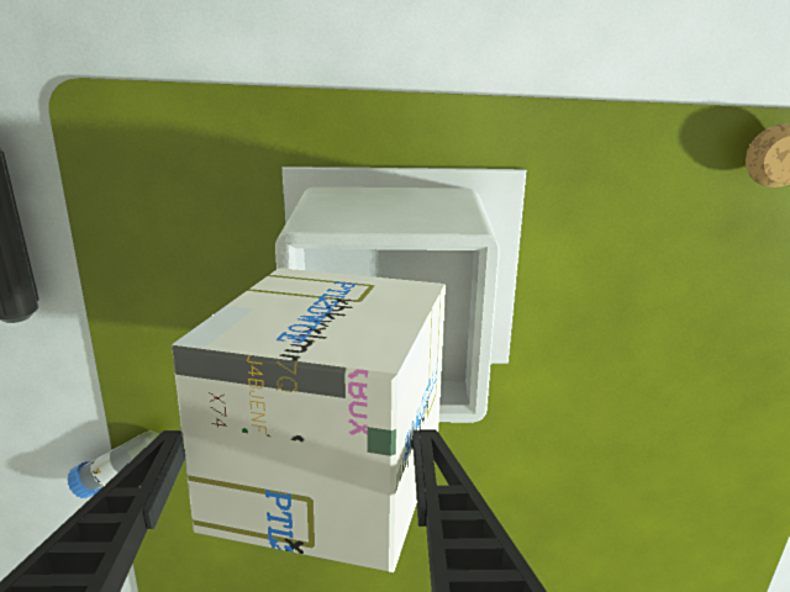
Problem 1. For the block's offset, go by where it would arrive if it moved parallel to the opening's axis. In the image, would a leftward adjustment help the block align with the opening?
No

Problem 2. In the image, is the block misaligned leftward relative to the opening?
Yes

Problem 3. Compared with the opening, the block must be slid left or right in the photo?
Right

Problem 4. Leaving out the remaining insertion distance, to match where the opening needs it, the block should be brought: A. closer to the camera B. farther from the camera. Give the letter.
B

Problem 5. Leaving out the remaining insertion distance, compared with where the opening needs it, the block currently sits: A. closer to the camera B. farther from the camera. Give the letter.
A

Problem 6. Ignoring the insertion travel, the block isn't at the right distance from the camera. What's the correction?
Move it farther from the camera.

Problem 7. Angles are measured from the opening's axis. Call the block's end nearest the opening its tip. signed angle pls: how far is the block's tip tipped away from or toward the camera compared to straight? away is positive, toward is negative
+3°

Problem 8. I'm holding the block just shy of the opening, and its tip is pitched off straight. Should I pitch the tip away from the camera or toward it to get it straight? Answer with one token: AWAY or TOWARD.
TOWARD

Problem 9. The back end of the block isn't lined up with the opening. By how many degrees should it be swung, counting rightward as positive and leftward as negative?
+13°
